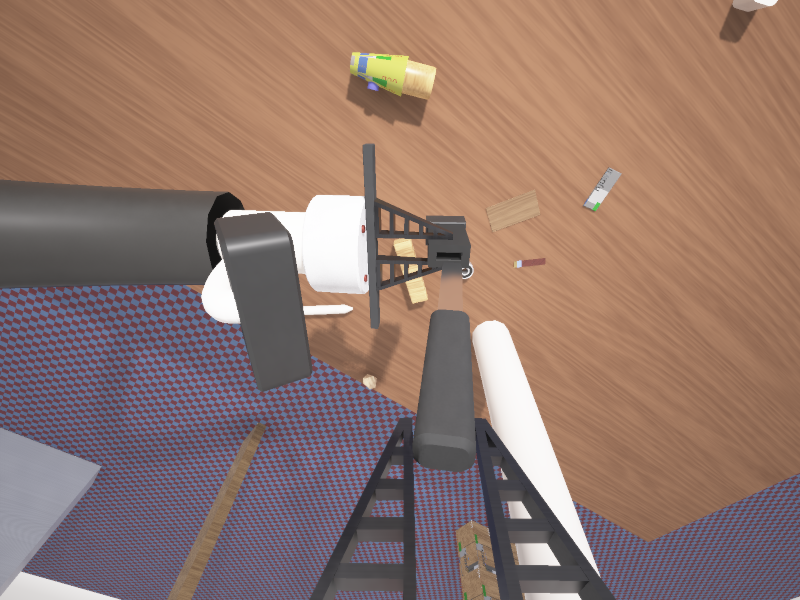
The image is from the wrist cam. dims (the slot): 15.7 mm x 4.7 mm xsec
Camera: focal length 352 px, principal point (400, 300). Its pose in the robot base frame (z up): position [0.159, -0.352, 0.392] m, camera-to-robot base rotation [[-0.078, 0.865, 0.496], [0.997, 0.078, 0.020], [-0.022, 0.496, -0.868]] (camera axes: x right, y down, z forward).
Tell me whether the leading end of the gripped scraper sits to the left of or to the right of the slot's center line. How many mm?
Right, 1 mm

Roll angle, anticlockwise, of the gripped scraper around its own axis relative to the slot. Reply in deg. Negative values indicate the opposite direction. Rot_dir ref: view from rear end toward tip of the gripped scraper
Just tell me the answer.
0

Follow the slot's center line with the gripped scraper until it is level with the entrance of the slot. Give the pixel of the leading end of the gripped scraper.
(451, 261)

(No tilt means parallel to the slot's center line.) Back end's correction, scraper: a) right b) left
a

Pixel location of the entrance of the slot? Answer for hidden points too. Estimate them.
(448, 256)

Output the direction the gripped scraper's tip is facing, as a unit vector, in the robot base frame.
[0.02, 0.13, -0.99]

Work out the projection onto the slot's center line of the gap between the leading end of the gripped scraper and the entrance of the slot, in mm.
3 mm

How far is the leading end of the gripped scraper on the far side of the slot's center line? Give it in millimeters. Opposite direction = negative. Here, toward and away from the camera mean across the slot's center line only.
4

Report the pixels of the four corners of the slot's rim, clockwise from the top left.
(436, 252), (461, 253), (460, 260), (436, 259)

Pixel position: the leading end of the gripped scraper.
(452, 263)

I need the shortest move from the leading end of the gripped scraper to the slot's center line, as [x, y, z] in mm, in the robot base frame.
[-2.9, -2.4, -0.1]

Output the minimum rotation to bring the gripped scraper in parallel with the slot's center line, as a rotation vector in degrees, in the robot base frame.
[-5, 1, 0]

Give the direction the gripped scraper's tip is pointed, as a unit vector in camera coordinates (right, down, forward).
[0.15, -0.46, 0.87]

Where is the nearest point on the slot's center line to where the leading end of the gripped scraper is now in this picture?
(449, 258)

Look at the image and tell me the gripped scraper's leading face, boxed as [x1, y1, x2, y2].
[444, 262, 460, 264]

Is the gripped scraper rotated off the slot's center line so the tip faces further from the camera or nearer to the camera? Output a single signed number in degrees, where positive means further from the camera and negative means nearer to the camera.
2

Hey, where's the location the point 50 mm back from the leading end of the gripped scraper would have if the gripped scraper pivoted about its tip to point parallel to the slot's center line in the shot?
(458, 300)

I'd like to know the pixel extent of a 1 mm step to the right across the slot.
1.6
